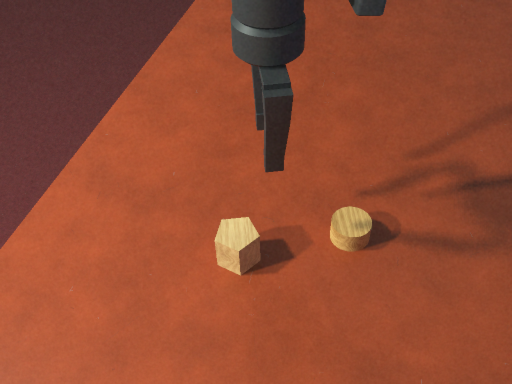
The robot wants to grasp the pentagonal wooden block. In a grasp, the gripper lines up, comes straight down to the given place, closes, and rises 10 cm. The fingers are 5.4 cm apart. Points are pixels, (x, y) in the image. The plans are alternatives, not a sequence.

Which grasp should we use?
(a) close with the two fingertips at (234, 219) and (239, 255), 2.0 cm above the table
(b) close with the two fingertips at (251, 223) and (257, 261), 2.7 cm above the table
(b)

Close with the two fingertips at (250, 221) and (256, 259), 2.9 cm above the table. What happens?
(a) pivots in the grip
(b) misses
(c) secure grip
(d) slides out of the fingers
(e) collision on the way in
c

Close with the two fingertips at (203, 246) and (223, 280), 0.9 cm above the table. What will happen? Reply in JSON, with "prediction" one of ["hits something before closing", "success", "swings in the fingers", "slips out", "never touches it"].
{"prediction": "slips out"}

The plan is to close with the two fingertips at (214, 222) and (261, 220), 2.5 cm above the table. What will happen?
The fingers miss it, and close on air.

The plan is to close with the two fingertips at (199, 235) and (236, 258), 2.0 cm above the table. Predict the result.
A finger hits the pentagonal wooden block on the way in.

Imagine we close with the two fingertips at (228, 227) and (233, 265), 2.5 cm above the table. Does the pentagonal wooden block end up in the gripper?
Yes

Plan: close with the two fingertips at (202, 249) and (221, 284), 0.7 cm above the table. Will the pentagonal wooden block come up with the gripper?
No.

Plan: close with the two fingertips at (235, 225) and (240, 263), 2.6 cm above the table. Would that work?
Yes

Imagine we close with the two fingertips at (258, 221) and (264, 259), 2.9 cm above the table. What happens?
It slips out as the fingers close.

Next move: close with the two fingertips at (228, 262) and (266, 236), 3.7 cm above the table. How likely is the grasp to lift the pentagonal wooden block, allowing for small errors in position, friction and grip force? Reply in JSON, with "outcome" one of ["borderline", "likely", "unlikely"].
{"outcome": "likely"}
